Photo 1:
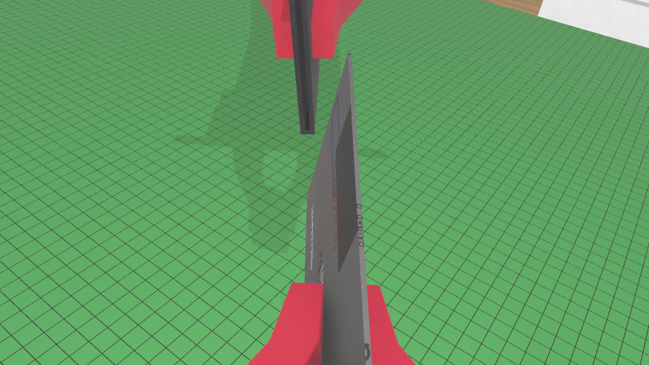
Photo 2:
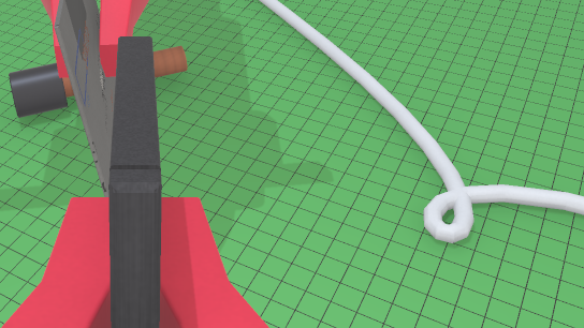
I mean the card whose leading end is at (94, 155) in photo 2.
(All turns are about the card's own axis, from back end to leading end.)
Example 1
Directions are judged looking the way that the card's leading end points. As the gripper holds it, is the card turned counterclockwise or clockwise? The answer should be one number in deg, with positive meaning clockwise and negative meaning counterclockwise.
+12
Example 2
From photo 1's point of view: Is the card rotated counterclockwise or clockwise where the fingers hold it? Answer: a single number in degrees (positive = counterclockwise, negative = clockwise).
-12
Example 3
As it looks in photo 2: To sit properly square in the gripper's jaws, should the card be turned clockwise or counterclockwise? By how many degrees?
12° clockwise
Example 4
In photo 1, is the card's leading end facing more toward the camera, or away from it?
Away
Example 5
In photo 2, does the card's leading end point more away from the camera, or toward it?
Toward
